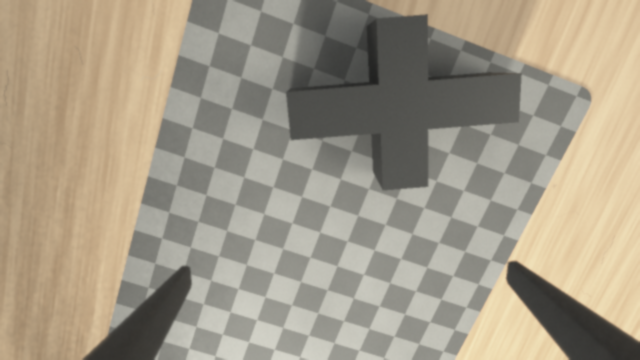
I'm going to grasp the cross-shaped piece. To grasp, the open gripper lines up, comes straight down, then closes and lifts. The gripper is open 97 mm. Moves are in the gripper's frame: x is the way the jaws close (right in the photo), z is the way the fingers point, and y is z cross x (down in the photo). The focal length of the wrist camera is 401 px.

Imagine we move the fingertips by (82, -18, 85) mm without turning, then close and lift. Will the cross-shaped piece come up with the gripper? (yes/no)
no

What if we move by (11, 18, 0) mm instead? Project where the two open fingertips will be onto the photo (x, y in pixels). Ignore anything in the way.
(232, 326) and (534, 321)

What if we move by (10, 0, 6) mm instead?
(227, 265) and (527, 260)

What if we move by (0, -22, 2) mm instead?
(185, 204) and (512, 200)

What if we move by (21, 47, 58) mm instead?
(281, 301) and (483, 297)

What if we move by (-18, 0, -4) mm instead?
(127, 283) and (453, 278)

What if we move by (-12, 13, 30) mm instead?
(186, 267) and (435, 263)

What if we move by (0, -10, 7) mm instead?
(194, 235) and (500, 231)
